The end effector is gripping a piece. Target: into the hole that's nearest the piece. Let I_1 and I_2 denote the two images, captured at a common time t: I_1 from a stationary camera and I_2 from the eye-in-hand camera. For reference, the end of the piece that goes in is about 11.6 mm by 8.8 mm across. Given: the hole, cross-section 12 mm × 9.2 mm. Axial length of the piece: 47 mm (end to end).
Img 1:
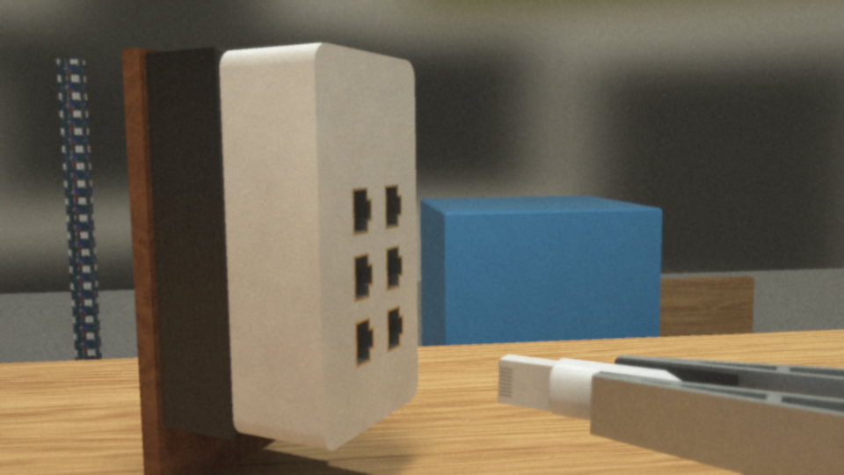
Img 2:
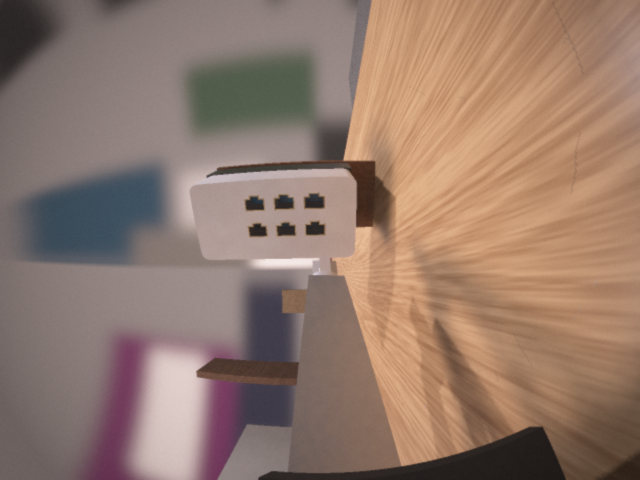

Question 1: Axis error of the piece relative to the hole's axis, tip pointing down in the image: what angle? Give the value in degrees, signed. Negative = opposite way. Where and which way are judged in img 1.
-0.6
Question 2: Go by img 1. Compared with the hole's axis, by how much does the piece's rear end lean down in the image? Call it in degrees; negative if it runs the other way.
0.6
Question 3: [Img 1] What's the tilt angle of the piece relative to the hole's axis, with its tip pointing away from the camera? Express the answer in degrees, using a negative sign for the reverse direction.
1.9
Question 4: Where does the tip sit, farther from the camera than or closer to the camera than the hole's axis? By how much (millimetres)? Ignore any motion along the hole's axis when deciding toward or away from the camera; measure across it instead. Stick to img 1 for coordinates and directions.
0.1 mm closer
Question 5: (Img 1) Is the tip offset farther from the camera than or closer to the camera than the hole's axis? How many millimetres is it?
0.1 mm closer
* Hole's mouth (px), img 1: (362, 342)
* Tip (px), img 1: (502, 378)
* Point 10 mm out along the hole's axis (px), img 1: (393, 345)
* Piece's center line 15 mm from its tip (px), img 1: (557, 386)
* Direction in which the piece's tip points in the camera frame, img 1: [-0.88, -0.04, 0.47]
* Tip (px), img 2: (324, 265)
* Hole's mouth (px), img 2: (315, 229)
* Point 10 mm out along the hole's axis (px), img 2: (315, 236)
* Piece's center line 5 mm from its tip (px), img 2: (324, 271)
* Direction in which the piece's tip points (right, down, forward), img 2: [-0.01, -0.45, 0.89]
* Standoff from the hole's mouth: 43.9 mm
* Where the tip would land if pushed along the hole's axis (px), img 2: (322, 231)
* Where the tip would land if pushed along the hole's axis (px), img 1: (360, 359)
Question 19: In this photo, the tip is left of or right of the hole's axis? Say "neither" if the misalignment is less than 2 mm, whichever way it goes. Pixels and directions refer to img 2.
Right
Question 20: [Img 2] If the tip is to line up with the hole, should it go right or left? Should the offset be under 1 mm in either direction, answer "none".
Left
